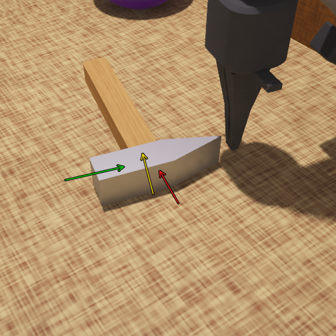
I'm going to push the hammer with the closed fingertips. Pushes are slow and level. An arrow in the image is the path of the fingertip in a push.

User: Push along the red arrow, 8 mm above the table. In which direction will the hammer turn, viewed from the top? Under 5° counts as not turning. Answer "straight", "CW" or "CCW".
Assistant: CCW
